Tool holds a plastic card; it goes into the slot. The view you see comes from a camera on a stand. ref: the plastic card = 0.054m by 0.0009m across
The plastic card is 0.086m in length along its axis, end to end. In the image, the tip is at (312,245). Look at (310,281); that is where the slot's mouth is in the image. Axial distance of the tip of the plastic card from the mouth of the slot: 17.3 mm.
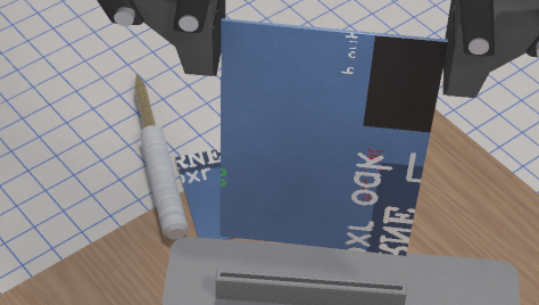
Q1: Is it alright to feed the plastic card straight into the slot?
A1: Yes. It's lined up and straight, so push it straight in.
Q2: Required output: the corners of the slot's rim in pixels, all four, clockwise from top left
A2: (223,272), (399,285), (399,290), (222,276)
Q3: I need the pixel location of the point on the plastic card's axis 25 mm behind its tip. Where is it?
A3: (318,191)
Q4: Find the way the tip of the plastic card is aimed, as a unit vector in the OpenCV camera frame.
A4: [-0.01, 0.64, 0.77]
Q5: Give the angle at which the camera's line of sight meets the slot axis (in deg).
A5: 36.7
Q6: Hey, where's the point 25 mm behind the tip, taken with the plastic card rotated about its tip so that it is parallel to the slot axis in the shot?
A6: (316,188)
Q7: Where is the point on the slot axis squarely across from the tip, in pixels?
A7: (313,245)
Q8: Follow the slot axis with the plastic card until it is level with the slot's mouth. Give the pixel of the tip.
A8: (310,281)
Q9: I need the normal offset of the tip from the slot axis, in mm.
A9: 0.2
